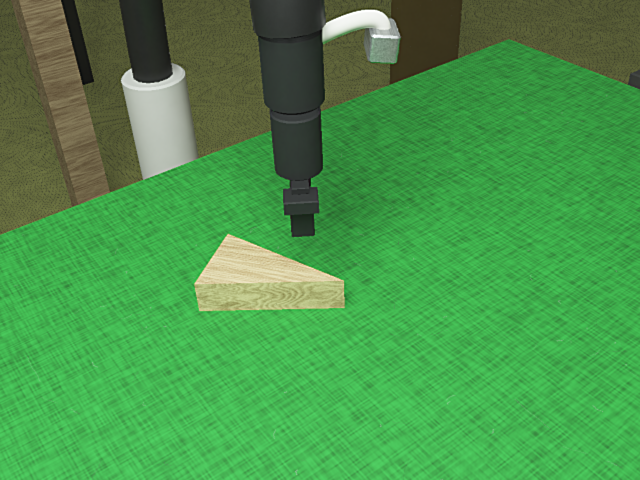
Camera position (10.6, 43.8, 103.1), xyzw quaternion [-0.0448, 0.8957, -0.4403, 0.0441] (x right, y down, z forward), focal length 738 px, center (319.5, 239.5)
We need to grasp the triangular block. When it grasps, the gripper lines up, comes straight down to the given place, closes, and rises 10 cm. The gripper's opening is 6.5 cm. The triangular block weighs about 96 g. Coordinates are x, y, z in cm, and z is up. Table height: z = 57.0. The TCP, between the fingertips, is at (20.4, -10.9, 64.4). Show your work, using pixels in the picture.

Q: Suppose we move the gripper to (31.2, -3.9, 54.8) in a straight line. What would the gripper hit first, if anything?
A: Path of the gripper's tip: (301, 207) to (183, 328)
Height above the table: 7.4 cm to -2.2 cm
After 7.0 cm, a finger hits the triangular block at (239, 239).
Answer: The triangular block
